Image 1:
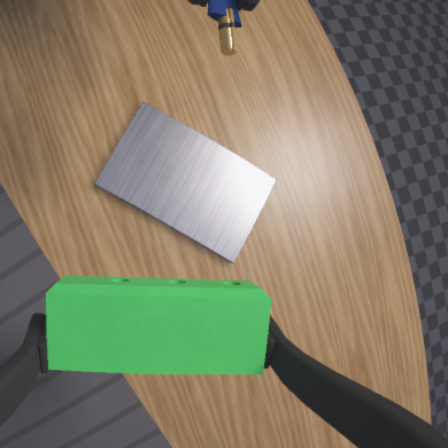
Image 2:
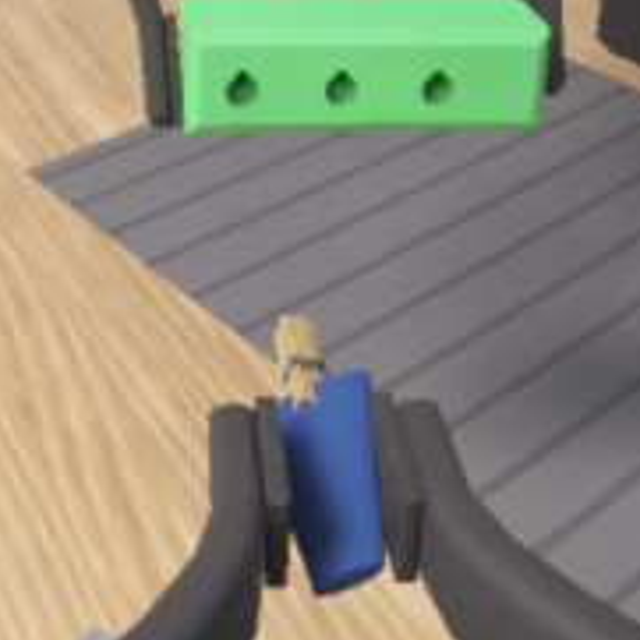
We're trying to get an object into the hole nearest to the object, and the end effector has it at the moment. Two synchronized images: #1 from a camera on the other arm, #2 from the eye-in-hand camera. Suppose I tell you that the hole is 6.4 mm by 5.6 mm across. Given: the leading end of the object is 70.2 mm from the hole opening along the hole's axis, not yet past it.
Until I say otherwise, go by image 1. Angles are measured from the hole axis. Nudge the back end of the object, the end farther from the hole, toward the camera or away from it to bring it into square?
Toward the camera
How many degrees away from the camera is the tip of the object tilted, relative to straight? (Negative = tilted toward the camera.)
-6.0°
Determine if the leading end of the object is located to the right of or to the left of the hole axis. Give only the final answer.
left
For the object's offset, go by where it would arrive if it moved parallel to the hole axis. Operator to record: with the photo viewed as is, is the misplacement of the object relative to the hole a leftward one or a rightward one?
Leftward
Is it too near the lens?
No
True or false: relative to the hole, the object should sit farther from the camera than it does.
False
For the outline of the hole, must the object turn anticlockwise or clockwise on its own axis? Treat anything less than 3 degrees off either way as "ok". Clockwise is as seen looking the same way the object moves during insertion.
clockwise
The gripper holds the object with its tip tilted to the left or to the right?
The tip is tilted to the right.
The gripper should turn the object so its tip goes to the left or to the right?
So the tip goes to the left.
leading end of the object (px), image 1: (228, 52)
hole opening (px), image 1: (231, 283)
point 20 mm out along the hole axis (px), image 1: (235, 214)
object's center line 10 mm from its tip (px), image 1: (226, 26)
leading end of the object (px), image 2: (295, 331)
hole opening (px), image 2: (242, 91)
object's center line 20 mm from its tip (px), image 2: (321, 449)
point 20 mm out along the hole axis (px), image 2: (252, 137)
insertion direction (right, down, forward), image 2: [-0.05, -0.46, 0.89]
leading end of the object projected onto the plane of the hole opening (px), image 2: (248, 112)
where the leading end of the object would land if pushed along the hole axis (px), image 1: (226, 281)
